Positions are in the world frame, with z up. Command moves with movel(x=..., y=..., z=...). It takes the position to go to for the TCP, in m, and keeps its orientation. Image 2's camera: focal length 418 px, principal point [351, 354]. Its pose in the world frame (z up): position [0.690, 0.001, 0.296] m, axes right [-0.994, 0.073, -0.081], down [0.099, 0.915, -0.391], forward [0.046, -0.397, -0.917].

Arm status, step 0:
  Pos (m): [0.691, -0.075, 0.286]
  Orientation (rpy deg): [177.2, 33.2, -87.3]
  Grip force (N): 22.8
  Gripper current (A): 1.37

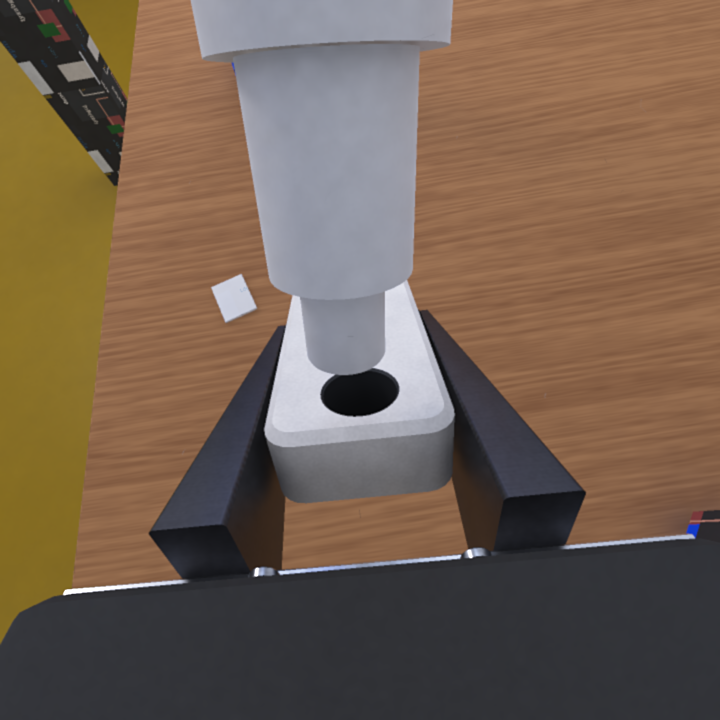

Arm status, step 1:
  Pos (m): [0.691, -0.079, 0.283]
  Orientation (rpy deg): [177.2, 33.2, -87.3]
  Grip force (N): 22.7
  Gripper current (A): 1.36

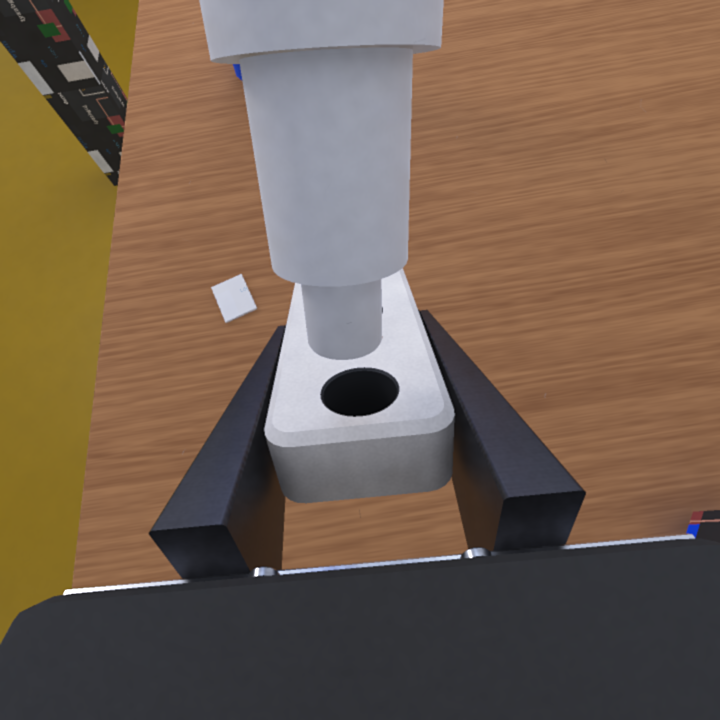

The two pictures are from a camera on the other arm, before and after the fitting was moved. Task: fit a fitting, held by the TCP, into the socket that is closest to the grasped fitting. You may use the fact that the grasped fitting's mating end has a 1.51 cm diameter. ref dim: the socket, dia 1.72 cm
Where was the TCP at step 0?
[0.691, -0.075, 0.286]
